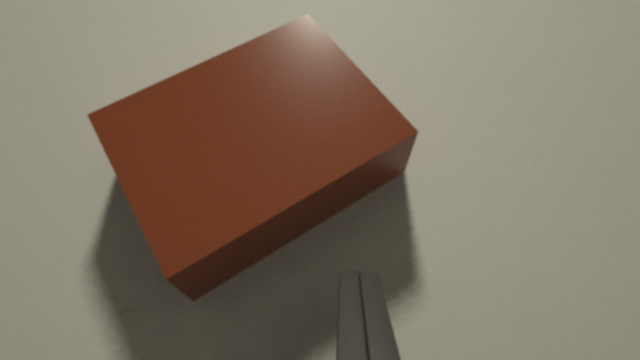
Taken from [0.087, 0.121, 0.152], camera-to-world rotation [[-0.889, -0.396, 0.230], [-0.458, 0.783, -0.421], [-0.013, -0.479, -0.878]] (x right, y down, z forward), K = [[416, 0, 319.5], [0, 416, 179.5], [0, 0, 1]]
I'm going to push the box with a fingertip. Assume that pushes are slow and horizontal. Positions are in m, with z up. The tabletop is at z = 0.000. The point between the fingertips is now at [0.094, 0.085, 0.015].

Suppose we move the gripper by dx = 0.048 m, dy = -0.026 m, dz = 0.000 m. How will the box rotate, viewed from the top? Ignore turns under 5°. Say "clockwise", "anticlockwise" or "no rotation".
no rotation

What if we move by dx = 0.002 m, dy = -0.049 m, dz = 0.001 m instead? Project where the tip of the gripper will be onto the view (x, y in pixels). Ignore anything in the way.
[408, 166]

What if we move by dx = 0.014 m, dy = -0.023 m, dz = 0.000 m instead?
[348, 212]

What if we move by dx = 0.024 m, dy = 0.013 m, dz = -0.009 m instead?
[276, 293]

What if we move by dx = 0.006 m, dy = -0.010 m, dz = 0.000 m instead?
[355, 252]

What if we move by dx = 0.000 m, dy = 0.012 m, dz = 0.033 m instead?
[346, 294]
